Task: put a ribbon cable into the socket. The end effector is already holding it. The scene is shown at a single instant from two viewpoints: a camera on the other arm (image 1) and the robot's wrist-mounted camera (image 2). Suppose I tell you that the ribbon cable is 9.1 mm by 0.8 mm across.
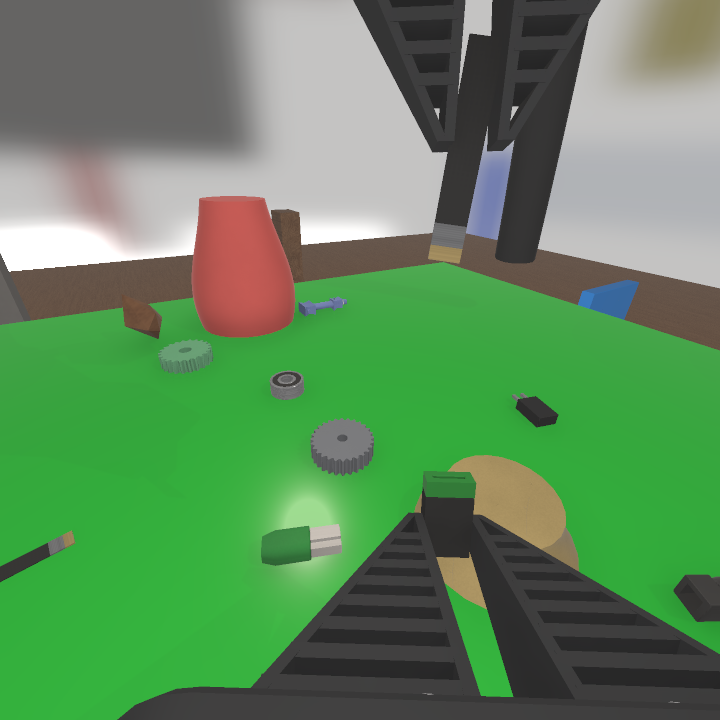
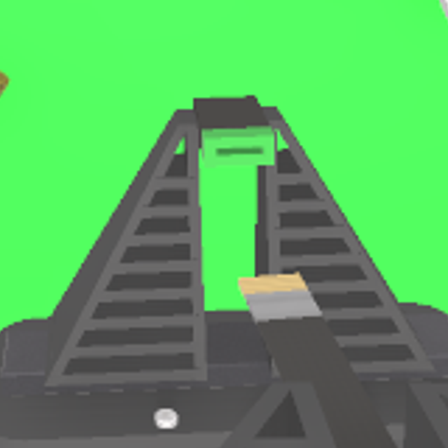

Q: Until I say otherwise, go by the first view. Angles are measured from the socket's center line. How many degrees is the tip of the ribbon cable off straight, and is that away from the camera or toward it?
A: 2°, away from the camera
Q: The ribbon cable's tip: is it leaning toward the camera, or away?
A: away
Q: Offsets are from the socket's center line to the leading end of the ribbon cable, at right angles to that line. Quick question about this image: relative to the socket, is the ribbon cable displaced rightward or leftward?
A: It's displaced leftward.
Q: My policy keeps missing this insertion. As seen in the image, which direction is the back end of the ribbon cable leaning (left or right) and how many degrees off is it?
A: Right, 7 degrees
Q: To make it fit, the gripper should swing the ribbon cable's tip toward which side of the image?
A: Right
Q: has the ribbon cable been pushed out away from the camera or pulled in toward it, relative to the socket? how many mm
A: pushed out away from the camera, 5.7 mm
